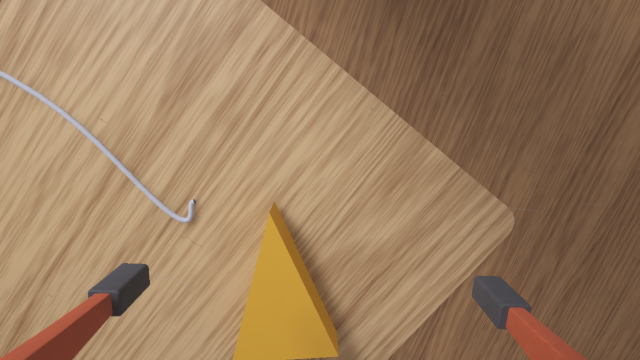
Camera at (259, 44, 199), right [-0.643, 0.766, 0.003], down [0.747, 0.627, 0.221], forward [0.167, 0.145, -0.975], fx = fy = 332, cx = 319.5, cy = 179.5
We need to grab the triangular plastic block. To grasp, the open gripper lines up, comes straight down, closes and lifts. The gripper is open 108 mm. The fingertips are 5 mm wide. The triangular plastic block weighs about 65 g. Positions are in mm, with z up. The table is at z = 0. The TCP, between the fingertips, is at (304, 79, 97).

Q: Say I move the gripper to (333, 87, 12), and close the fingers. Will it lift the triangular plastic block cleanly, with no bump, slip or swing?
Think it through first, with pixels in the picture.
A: Open fingertips: (205, 245) and (383, 251)
Their height above the table: 12 mm
Way in: clear.
The fingers overlap it by 11 mm from their tips.
Width at the pads: 18 mm
Once gripped, the pads press on it about 20° from head-on.
Weight: about 65 g
Center of mass: (282, 303), 38 mm horizontally from the middle of where it's gripped
The pads can hold that.
Answer: Yes.
